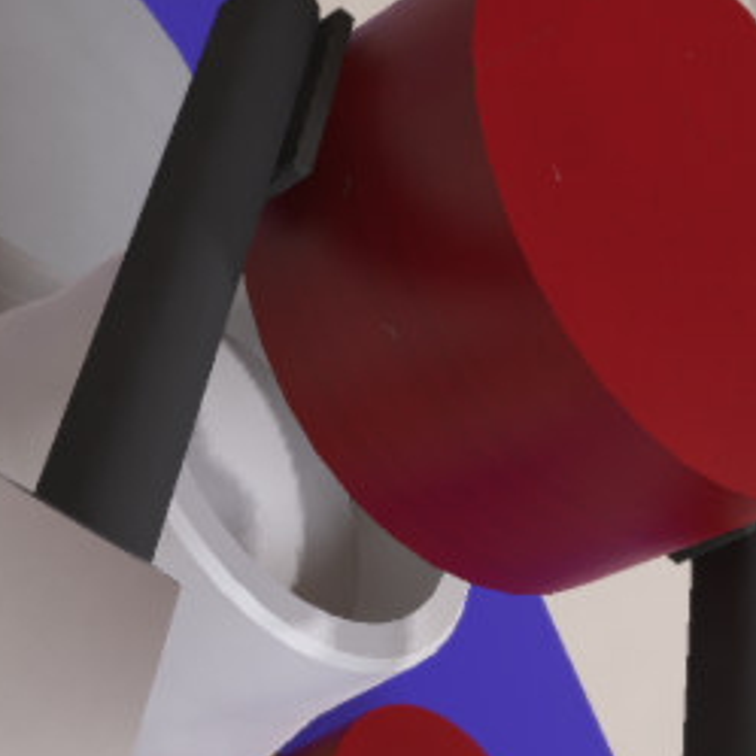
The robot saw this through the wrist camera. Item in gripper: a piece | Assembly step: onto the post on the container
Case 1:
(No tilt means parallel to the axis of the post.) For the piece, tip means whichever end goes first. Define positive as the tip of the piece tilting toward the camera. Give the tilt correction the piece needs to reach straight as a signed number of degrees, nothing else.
12

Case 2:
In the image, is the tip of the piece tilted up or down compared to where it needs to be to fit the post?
up

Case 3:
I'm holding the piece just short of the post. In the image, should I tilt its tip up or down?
Down

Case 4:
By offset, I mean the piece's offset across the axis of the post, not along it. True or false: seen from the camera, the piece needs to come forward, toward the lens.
False

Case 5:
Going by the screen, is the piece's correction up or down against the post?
The correction is down on the screen.
